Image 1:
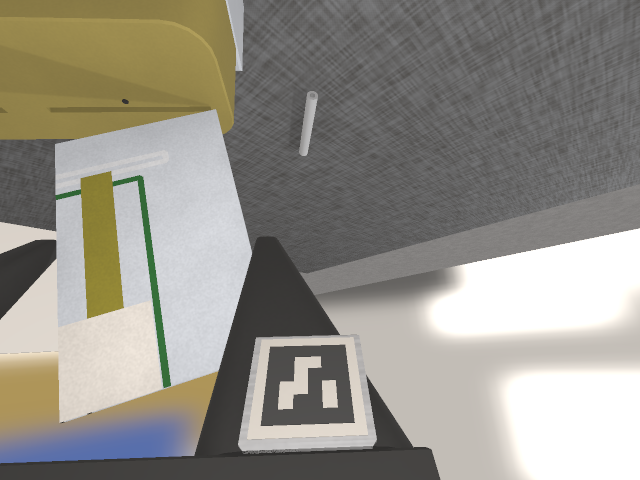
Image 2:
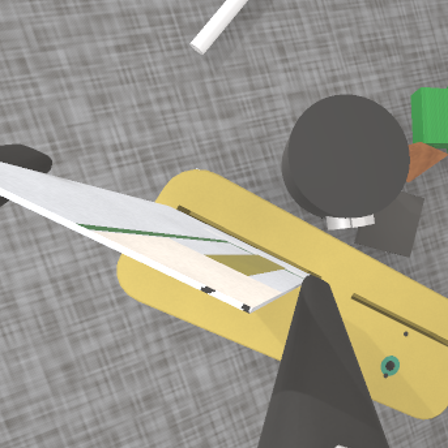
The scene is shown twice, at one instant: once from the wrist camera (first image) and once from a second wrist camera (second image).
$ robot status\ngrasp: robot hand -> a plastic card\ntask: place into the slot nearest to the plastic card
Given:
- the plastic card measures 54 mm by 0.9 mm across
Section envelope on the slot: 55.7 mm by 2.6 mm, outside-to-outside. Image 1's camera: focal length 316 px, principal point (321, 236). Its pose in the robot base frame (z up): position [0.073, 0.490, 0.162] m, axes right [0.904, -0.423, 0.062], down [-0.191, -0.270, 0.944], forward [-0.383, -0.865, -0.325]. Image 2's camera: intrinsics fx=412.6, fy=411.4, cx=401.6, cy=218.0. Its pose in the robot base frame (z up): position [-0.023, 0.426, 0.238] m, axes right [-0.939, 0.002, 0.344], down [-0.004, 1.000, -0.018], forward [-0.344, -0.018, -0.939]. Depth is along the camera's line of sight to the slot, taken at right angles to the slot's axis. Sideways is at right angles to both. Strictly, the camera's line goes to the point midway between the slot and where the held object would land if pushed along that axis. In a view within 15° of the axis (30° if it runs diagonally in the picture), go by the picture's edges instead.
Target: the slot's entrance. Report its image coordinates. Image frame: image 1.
(131, 109)
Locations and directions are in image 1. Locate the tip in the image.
(138, 126)
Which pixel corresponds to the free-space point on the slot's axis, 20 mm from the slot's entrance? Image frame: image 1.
(123, 157)
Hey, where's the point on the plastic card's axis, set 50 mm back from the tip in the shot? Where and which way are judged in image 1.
(156, 257)
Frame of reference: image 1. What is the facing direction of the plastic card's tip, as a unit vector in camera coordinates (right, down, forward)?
[-0.30, -0.89, 0.35]
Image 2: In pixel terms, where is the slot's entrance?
(252, 245)
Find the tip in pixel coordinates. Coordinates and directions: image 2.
(242, 243)
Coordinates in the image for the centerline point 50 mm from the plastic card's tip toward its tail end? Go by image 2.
(180, 236)
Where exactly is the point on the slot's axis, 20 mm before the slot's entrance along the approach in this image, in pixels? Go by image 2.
(252, 248)
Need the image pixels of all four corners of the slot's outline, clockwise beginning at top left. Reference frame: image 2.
(179, 204), (322, 276), (318, 282), (174, 211)
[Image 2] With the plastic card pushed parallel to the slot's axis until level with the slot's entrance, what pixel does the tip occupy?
(242, 242)
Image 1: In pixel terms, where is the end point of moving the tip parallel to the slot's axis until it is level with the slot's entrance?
(141, 108)
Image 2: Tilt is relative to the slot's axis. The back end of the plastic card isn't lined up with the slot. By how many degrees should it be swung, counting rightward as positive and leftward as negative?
+14°
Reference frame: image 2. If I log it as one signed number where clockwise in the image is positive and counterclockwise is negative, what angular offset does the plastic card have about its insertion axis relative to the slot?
-2°
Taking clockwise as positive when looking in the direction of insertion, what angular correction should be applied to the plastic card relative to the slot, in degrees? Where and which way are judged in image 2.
2°
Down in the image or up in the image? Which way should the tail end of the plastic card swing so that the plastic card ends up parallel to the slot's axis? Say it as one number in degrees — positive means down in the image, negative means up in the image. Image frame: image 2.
4
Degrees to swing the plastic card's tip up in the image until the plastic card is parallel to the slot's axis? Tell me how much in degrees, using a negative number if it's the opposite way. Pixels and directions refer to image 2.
4
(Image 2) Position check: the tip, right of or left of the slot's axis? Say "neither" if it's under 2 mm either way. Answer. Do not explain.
Left
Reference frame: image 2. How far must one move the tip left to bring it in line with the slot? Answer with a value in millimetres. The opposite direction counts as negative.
-3.4
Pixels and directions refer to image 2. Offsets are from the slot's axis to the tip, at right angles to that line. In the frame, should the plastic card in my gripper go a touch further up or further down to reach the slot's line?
down
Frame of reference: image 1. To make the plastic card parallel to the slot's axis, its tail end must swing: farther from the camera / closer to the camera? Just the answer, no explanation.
Farther
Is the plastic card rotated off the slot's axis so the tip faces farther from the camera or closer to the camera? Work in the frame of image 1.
Farther
